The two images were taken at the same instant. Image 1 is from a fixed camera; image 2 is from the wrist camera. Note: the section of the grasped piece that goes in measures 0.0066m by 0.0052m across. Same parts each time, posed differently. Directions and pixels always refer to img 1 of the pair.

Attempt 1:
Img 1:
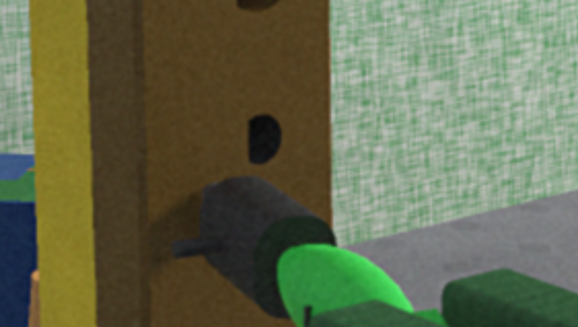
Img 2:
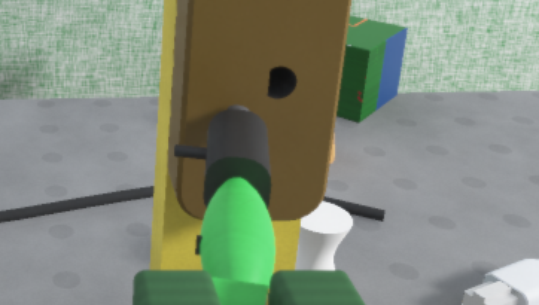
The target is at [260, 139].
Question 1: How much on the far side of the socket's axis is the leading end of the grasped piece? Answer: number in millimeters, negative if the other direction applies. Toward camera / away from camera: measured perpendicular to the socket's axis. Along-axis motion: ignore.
-4.1
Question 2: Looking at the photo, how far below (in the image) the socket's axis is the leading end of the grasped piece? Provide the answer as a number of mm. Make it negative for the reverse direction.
10.4
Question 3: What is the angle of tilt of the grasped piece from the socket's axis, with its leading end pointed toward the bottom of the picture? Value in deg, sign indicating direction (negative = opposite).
-7
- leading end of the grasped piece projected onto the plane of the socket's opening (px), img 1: [212, 204]

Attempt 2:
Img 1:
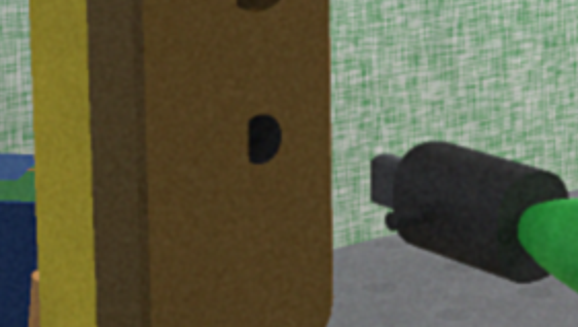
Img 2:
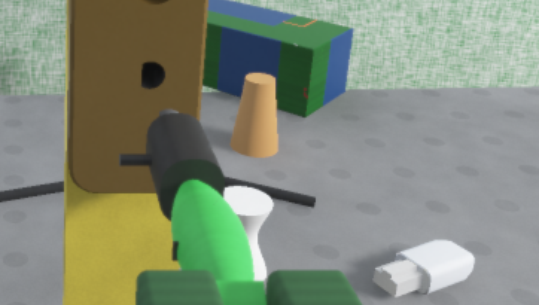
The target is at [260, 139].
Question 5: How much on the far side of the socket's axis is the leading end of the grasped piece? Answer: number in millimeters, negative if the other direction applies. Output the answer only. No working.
0.0
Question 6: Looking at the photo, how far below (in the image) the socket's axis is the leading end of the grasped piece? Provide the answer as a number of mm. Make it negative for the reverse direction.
0.0
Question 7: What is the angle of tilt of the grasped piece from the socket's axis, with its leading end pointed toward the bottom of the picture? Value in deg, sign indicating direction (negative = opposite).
0
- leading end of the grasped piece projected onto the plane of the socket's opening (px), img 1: [260, 139]

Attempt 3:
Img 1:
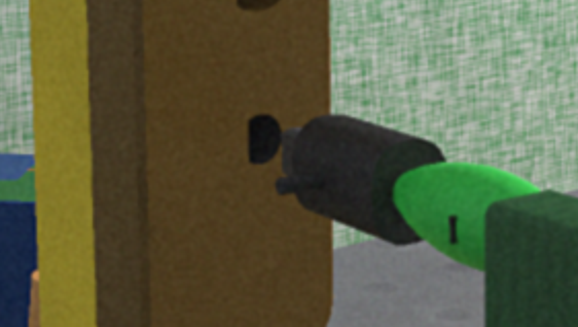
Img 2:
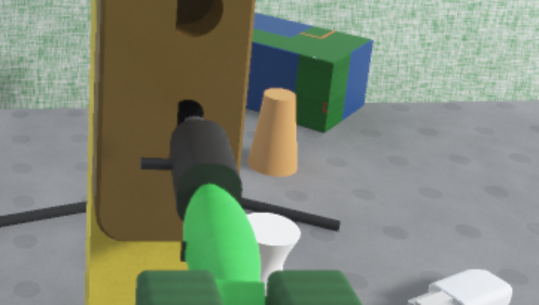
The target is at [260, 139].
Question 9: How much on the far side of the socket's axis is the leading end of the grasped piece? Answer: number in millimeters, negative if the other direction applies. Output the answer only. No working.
0.1
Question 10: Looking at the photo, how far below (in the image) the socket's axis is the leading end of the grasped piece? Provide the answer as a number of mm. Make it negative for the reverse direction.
0.2
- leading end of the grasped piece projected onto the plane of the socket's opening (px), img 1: [261, 140]

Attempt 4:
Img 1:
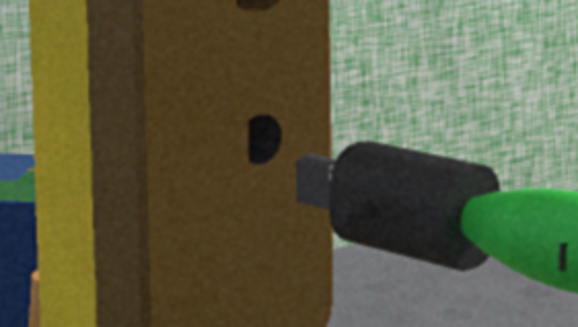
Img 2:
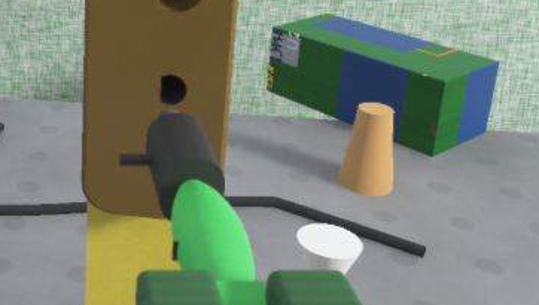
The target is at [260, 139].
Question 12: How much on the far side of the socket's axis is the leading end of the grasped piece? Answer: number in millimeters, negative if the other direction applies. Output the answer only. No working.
1.5
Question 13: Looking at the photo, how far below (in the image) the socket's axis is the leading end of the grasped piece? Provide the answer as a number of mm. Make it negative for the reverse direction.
3.1
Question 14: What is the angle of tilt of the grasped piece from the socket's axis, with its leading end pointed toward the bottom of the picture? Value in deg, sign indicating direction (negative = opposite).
4
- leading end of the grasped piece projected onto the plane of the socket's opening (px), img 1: [261, 163]

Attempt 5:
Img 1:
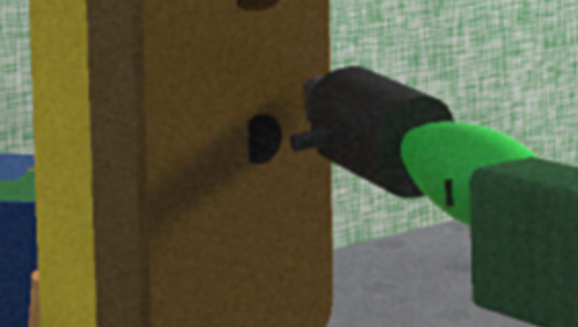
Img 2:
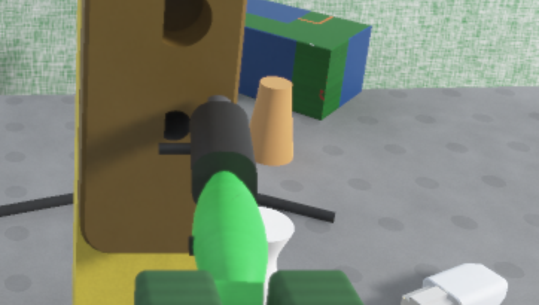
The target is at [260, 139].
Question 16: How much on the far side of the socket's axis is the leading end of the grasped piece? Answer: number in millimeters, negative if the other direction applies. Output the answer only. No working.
5.8
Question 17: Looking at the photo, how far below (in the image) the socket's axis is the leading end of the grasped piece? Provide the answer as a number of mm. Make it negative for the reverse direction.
-7.4
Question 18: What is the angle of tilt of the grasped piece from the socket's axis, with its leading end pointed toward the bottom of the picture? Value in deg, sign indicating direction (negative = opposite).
-5
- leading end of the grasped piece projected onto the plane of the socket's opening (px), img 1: [308, 97]
